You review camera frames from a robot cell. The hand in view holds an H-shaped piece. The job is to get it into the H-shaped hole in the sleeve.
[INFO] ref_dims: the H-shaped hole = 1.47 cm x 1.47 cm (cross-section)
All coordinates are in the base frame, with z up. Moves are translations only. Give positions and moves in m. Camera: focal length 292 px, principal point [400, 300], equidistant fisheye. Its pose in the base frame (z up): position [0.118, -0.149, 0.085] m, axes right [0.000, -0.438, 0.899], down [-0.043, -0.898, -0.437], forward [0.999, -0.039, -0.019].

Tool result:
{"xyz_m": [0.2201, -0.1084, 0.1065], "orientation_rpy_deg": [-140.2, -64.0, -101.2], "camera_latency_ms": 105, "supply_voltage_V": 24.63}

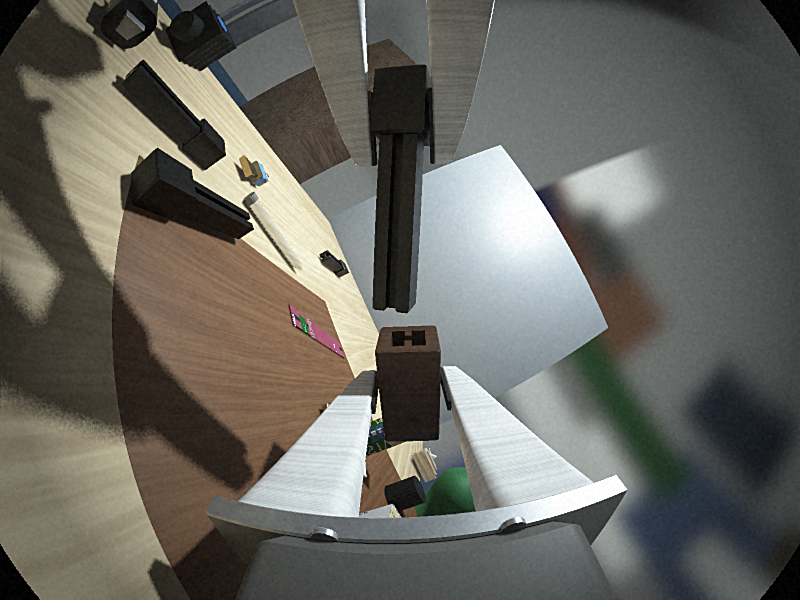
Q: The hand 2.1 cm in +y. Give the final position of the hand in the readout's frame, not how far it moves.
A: [0.2201, -0.0874, 0.1065]
